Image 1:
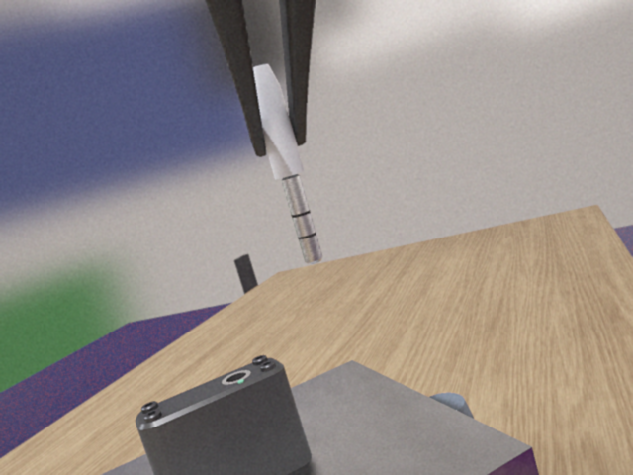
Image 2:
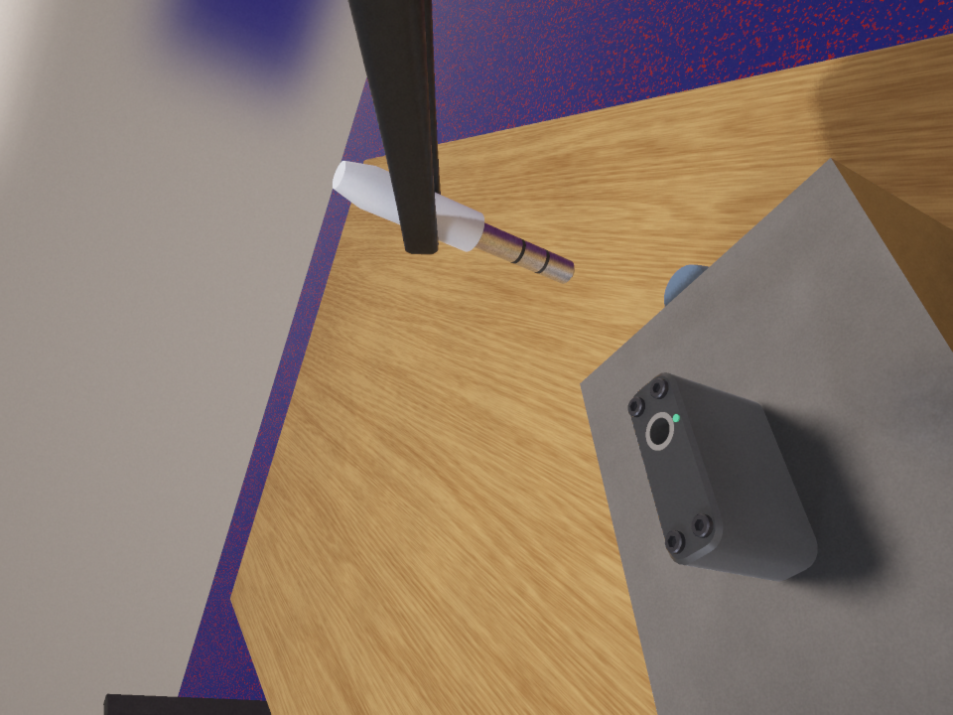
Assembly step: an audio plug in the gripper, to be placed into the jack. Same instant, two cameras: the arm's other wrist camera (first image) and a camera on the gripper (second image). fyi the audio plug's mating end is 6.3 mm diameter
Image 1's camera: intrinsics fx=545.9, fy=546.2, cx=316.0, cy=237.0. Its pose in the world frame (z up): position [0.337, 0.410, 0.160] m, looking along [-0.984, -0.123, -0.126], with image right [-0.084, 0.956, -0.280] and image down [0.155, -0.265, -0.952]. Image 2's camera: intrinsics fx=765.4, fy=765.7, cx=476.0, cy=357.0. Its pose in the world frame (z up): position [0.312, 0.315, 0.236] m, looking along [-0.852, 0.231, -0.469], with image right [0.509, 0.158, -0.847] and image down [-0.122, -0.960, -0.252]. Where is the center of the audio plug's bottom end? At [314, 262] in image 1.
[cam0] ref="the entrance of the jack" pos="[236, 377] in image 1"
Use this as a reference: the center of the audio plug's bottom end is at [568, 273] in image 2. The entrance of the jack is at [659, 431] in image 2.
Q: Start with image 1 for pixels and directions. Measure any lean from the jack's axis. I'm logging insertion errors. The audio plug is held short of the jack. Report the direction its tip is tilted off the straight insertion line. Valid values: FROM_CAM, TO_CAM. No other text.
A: FROM_CAM
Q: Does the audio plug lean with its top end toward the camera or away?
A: toward
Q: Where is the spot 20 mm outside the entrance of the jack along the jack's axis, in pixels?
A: [218, 321]
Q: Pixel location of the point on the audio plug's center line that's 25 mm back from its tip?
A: [293, 190]
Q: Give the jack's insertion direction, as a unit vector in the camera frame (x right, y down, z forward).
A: [0.28, 0.95, 0.13]
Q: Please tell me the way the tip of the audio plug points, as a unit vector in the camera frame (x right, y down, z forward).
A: [0.27, 0.95, 0.17]
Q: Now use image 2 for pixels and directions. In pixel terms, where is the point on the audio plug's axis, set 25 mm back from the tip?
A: [489, 239]
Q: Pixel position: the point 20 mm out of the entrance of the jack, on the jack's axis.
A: [599, 414]
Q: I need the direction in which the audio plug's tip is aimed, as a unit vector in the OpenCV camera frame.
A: [0.82, 0.27, 0.50]
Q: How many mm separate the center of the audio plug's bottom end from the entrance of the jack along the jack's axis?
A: 29.4 mm
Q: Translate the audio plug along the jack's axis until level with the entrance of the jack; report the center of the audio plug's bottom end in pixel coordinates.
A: [653, 305]
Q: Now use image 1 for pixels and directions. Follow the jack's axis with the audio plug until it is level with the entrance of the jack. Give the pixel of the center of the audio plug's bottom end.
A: [338, 344]
